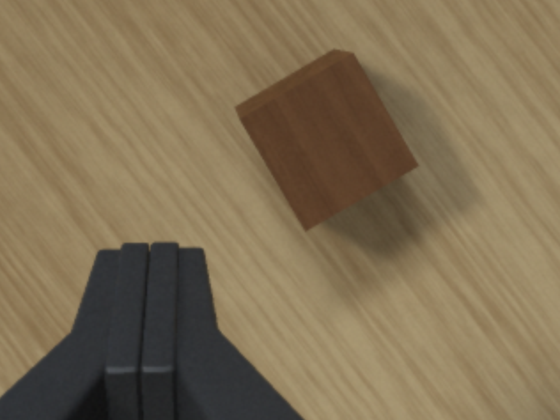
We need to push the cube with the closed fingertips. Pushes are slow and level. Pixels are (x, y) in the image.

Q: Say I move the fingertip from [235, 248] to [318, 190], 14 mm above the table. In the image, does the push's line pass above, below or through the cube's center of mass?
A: Below it

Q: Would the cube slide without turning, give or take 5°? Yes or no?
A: No
